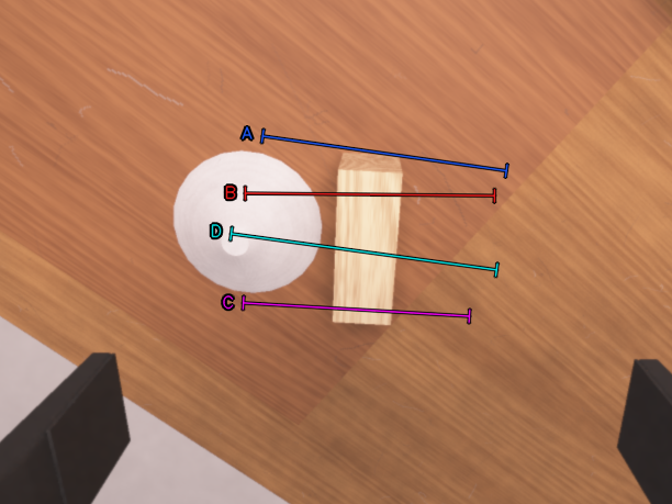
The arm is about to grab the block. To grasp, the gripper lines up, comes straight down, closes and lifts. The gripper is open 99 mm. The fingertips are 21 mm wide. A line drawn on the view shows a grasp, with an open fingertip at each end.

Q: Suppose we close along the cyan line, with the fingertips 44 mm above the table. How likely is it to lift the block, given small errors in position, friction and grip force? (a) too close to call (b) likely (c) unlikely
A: c
